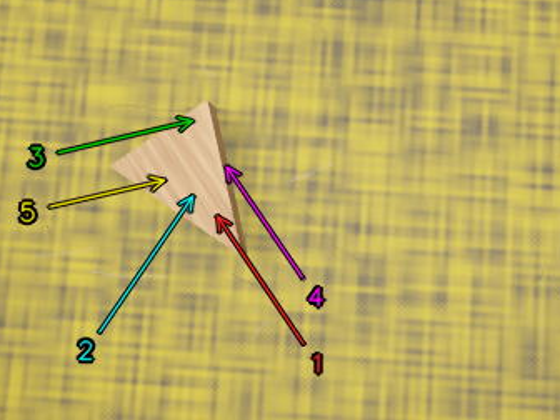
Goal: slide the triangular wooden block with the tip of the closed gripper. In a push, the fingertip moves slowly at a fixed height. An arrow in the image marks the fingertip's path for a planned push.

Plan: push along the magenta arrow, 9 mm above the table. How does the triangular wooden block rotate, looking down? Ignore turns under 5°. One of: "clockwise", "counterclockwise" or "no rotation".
no rotation
